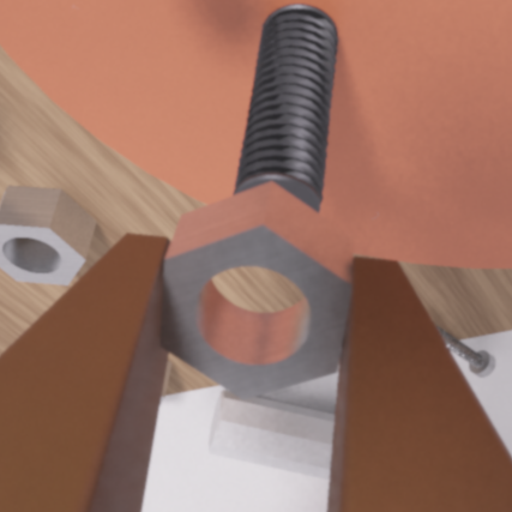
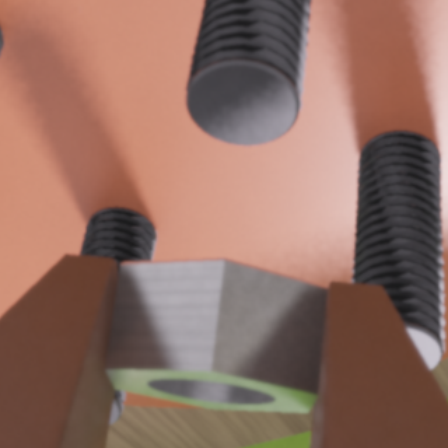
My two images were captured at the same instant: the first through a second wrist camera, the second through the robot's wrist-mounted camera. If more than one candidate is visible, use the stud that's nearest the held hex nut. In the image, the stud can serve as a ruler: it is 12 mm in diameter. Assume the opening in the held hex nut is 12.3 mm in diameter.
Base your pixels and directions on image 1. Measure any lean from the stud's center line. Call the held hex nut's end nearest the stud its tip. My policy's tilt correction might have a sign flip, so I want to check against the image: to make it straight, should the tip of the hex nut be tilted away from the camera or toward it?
The tip should be tilted toward the camera.
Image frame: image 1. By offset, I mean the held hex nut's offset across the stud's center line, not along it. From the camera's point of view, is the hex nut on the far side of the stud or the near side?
The near side
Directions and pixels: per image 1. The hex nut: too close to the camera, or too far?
Too close
